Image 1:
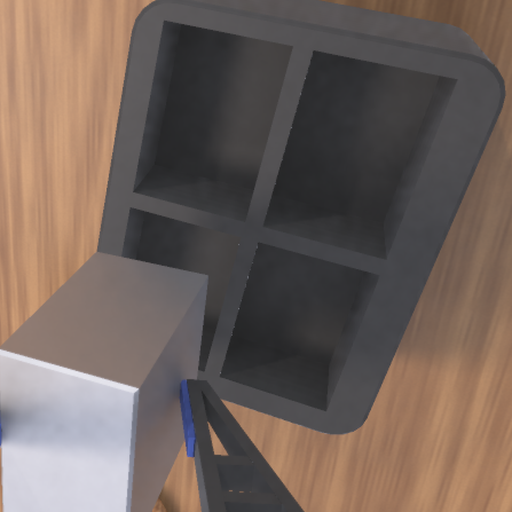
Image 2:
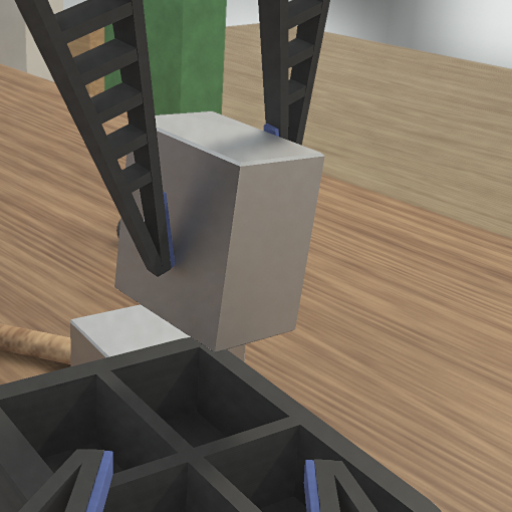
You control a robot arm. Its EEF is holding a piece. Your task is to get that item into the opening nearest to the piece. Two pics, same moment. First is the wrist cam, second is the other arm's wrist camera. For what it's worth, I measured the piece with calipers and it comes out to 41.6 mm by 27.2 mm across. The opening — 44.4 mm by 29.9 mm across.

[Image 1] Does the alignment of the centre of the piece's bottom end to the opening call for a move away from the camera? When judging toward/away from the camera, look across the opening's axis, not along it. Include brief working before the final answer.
Image 1: leading end at (146, 338), opening at (168, 292)
Image 2: leading end at (202, 310), opening at (196, 392)
Let g be the gap along the axis, d the offset away from image 1's camera, and s the offset to the right in image 1
s ≈ 0.0 mm
In image 1 it looks 12.5 mm out along the axis: 0.53 g + 0.85 d = 12.5
In image 2 it looks 21.4 mm out along the axis: 0.86 g + 0.47 d - 0.19 s = 21.4
Solving: g = 25.6 mm, d = -1.2 mm
Answer: yes
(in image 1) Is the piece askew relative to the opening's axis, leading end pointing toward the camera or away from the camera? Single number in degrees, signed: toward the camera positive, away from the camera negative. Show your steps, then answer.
If it were straight, the piece would be seen about 37° from end-on
It's seen about 36° from end-on
Its back end leans 37 - 36 = 1° toward the camera, so its leading end points away from the camera
Answer: -1
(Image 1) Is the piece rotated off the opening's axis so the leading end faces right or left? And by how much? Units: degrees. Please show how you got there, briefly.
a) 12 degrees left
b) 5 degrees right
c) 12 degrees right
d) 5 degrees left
Leading end at (146, 338)
30 mm back along its center line: (98, 409)
If it were straight, that would be at (108, 416)
The difference has a component of 11.8 px left
At about 4.89 px/mm, that's 11.8 / 4.89 = 2.4 mm
Its back end leans asin(2.4 / 30) = 5° that way, so its leading end points right
Answer: b
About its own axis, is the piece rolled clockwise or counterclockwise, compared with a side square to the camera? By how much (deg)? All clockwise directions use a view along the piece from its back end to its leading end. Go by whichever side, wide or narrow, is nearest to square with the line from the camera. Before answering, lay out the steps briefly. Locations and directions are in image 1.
Across its leading end, its midline runs from (97, 326) to (197, 351)
Square to the camera, that would run from (102, 308) to (190, 369)
So it's rolled about 25° counterclockwise
Answer: 25 degrees counterclockwise
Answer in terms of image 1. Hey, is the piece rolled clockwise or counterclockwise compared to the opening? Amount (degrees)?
7 degrees counterclockwise
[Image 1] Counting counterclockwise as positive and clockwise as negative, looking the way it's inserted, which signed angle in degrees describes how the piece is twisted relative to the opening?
7°
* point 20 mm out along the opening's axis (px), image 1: (150, 330)
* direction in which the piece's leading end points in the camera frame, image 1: [0.40, -0.37, 0.84]
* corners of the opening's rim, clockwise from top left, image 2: (110, 370), (199, 346), (289, 416), (193, 447)
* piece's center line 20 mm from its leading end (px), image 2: (211, 238)
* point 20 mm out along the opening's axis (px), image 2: (199, 327)
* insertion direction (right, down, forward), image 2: [-0.03, 0.92, 0.38]
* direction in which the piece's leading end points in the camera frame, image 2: [-0.11, 0.92, 0.37]
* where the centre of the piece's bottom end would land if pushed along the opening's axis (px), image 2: (198, 395)
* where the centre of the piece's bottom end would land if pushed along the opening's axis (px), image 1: (170, 288)
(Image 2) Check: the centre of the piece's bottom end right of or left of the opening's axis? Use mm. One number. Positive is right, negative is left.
0.6
